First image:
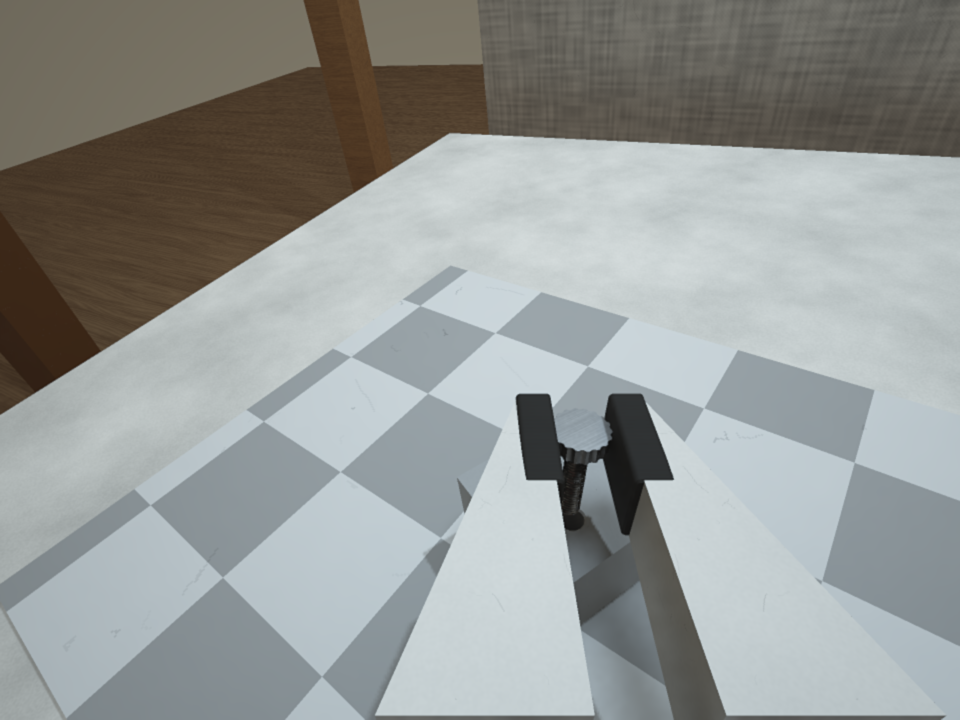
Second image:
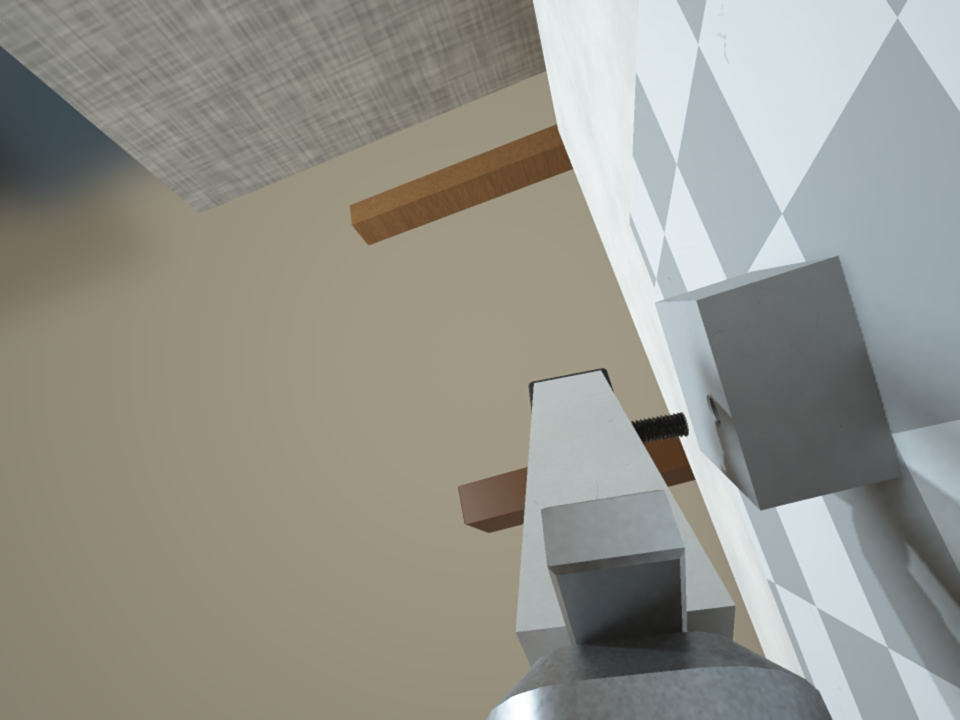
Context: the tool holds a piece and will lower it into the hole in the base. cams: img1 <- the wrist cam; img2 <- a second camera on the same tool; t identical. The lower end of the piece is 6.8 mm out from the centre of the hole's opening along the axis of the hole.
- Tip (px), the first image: x=568, y=506
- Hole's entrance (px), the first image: x=571, y=518
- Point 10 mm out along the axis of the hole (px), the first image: x=572, y=496
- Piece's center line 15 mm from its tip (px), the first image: x=574, y=468
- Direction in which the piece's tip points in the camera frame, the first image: [0.00, 0.80, 0.60]
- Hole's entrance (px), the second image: x=713, y=411
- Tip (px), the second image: x=685, y=423
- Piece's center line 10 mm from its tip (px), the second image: x=641, y=431
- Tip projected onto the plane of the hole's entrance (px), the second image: x=714, y=415
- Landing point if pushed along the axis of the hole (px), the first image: x=568, y=520
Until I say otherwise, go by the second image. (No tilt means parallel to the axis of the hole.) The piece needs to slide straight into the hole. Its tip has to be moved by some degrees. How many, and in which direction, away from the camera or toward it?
3 degrees, toward the camera.
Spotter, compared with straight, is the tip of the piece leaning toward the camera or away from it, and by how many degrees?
Away from the camera, 3°
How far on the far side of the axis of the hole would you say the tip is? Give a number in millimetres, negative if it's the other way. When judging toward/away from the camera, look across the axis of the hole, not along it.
0.4
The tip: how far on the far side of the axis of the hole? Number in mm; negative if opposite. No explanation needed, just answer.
0.4
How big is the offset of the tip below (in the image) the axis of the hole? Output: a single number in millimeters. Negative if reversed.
1.1
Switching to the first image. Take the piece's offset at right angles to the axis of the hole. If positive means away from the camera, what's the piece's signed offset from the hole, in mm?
-0.7 mm
